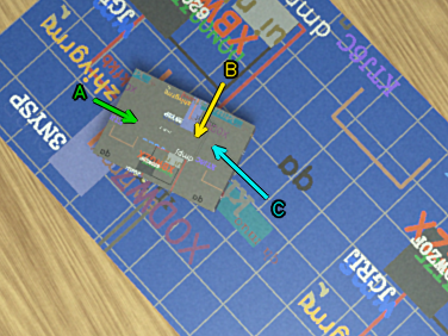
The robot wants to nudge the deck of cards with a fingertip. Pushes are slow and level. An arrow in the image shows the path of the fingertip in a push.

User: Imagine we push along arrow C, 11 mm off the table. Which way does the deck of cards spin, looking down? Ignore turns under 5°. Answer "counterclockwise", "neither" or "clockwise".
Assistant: counterclockwise
